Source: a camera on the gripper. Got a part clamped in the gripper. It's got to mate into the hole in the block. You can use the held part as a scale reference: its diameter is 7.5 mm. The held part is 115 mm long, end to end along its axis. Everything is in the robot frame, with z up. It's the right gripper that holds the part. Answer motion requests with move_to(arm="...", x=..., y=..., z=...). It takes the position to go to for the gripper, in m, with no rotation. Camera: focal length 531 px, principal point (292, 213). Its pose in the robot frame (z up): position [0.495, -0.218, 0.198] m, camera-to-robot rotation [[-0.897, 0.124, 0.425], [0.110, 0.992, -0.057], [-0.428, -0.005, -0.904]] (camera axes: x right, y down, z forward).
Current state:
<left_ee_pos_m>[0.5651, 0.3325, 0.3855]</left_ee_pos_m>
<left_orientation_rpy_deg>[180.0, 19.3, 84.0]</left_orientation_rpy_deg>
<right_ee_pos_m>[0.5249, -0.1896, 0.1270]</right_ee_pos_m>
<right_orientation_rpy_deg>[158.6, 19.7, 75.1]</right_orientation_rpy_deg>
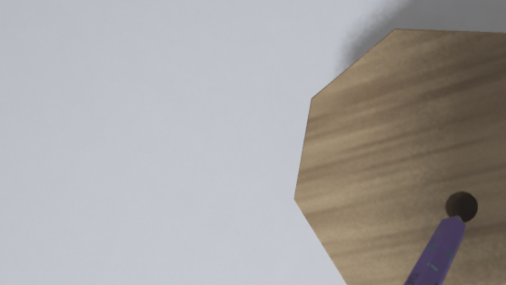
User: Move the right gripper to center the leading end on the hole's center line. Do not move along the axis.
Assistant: move_to(arm="right", x=0.5240, y=-0.1922, z=0.1270)
